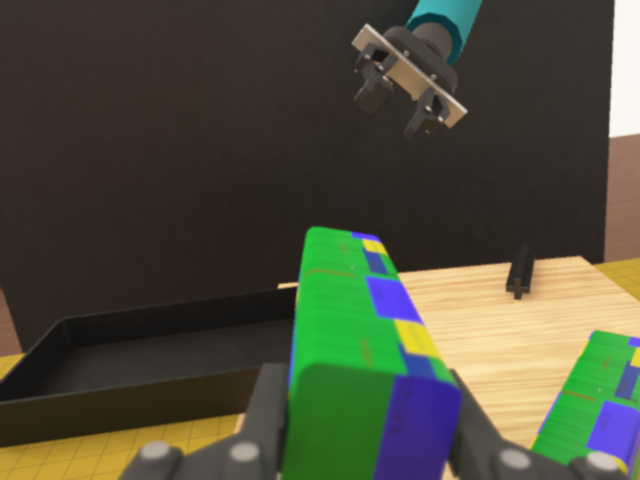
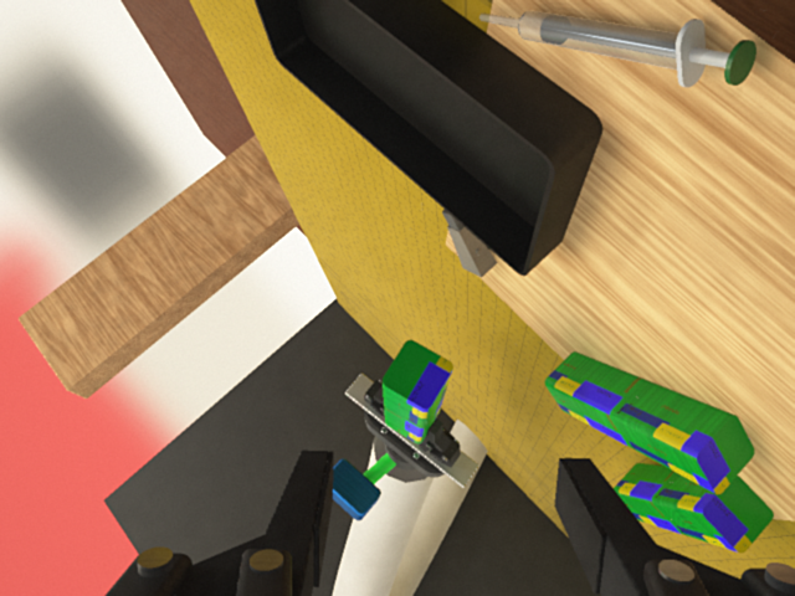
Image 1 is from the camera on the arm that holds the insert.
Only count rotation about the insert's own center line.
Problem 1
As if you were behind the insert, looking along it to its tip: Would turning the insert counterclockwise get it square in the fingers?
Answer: Yes

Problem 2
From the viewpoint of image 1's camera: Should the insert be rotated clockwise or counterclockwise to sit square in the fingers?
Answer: Counterclockwise
